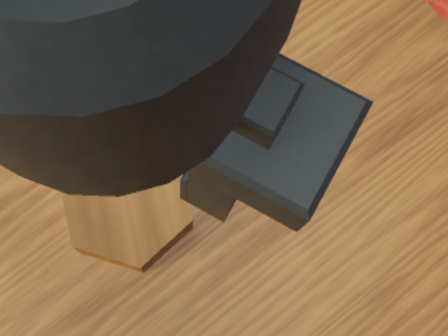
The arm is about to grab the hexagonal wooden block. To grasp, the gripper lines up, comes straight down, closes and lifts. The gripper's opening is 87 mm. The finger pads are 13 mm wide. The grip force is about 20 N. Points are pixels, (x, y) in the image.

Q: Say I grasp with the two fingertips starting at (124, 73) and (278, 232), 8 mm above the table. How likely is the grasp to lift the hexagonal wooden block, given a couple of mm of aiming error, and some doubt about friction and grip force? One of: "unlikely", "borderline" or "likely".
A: unlikely
